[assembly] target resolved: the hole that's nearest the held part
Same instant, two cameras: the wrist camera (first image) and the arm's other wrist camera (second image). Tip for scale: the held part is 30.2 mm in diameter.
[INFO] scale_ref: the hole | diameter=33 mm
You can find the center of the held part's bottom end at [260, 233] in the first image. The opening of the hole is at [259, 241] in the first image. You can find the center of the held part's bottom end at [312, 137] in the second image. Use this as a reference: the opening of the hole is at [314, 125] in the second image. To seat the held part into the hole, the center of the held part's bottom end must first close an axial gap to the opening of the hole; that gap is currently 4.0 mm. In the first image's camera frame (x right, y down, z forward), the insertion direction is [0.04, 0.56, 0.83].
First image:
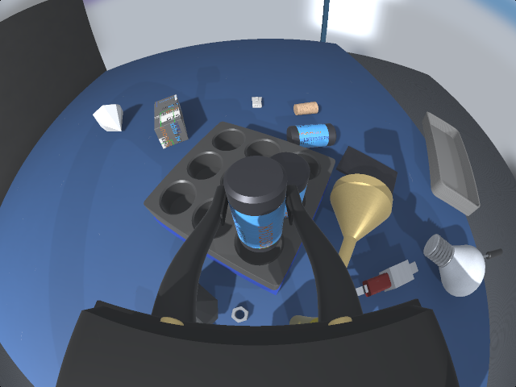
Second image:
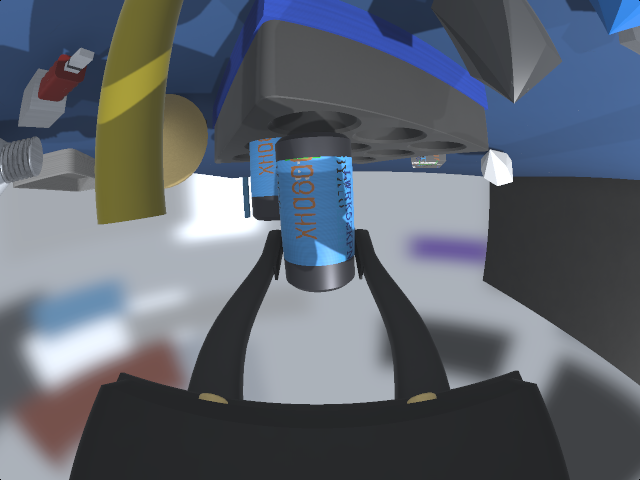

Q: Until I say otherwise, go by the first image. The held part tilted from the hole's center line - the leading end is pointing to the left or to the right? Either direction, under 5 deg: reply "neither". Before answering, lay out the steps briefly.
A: Leading end at [260, 233]
50 mm back along its center line: [256, 188]
If it were straight, that would be at [257, 194]
The difference has a component of 1.2 px to the left
At about 2.03 px/mm, that's 1.2 / 2.03 = 0.6 mm
Its rear end leans asin(0.6 / 50) = 1° that way, so its leading end points to the right
So: neither

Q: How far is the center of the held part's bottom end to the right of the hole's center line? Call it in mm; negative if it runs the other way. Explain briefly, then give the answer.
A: Leading end at [260, 233], hole at [259, 241]
Gap along the axis ≈ 4.0 mm
Pushed straight in, it lands at [260, 235]
Its miss has a component of 1.7 px to the right
Scale that way ≈ 1.39 px/mm
Offset = 1.7 / 1.39 = 1.2 mm
So: 1.2

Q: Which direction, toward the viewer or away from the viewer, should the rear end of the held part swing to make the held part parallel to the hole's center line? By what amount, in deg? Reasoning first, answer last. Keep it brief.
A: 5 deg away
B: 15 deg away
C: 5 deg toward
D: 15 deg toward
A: If it were straight, the held part would be seen about 22° from end-on
It's seen about 27° from end-on
Its rear end leans 27 - 22 = 5° away from the viewer, so its leading end points toward the viewer
So: C

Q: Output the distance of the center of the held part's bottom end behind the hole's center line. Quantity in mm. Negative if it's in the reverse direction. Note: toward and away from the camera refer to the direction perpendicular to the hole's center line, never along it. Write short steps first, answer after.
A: The first image: leading end at [260, 233], hole at [259, 241]
The second image: leading end at [312, 137], hole at [314, 125]
Let g be the gap along the axis, d the offset away from the first image's camera, and s the offset to the right in the first image
s ≈ 1.2 mm
In the first image it looks 5.2 mm out along the axis: 0.35 g + 0.94 d - 0.01 s = 5.2
In the second image it looks 5.0 mm out along the axis: 0.96 g + 0.26 d + 0.02 s = 5.0
Solving: g = 4.1 mm, d = 4.0 mm
So: 4.0

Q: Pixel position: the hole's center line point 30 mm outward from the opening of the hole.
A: [257, 223]

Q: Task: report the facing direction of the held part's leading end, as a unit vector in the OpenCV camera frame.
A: [0.05, 0.62, 0.79]

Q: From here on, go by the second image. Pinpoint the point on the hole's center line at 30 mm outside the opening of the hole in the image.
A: [317, 201]

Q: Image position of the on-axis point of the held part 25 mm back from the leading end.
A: [316, 198]

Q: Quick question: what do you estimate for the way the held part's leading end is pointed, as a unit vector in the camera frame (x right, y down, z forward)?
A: [-0.05, -0.96, -0.26]

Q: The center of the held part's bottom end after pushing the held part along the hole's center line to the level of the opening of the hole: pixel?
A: [312, 128]

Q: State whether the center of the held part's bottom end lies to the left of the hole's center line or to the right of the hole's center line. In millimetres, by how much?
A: left, 0.9 mm

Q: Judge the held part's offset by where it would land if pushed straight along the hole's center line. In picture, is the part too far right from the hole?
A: No
